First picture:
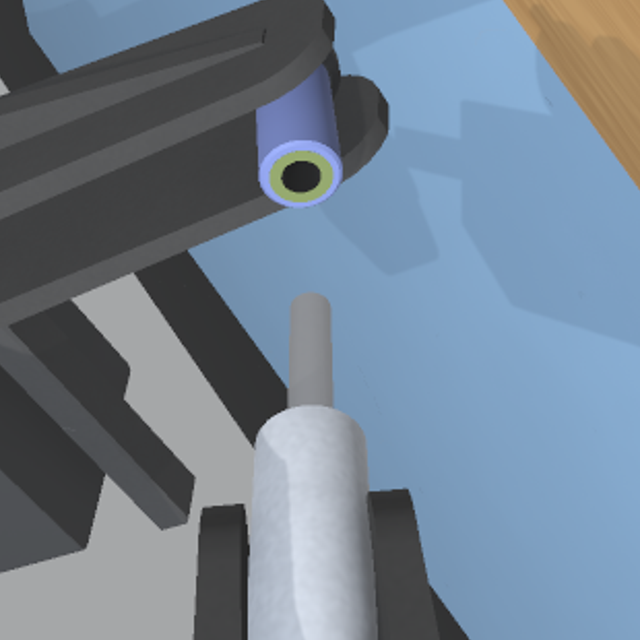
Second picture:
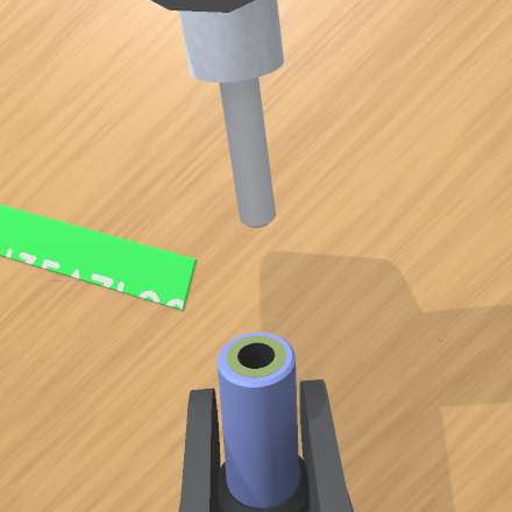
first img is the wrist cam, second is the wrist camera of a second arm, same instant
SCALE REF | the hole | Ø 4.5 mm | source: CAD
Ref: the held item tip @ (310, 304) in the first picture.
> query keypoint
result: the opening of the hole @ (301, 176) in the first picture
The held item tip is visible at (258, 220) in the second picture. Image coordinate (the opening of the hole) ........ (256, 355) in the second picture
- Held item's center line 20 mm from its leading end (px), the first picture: (311, 465)
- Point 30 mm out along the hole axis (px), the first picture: (321, 382)
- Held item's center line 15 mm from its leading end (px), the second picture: (240, 93)
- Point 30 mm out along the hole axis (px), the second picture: (243, 123)
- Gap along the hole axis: 19 mm
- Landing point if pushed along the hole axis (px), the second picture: (265, 359)
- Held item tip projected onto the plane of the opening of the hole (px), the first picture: (299, 186)
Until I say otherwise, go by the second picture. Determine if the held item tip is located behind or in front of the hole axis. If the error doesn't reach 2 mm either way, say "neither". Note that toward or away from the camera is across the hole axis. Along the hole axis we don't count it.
neither
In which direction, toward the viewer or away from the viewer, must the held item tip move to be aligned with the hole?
Away
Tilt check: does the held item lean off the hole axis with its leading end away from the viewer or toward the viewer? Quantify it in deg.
2° away
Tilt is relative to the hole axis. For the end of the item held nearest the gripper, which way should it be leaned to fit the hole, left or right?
right
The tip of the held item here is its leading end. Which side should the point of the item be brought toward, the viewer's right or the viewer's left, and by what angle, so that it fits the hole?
The viewer's left, 4°
